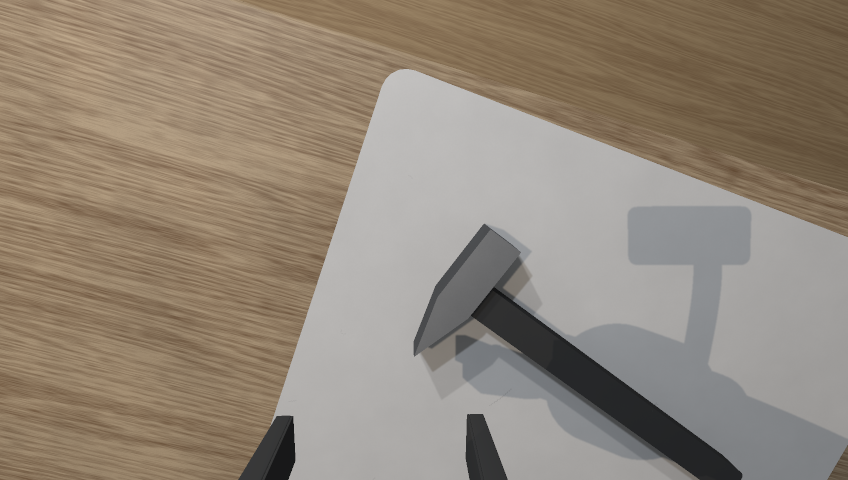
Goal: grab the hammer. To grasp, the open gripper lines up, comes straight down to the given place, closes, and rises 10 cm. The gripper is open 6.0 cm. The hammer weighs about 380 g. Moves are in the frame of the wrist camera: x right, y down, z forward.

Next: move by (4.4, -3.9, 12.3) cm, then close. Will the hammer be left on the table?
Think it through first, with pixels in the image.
Open fingertips: (422, 287) and (517, 287)
Their height above the table: 1.7 cm
Way in: clear.
The fingers overlap it by 0.7 cm from their tips.
Width at the pads: 4.4 cm
Once gripped, the pads press on it about 30° from head-on.
Weight: about 380 g
Center of mass: (486, 299), 1.6 cm horizontally from the middle of where it's gripped
The pads can hold that.
Answer: No

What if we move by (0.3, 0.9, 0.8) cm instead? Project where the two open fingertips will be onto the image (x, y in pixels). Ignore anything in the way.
(308, 453) and (470, 452)

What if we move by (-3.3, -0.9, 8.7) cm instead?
(281, 349) and (391, 349)
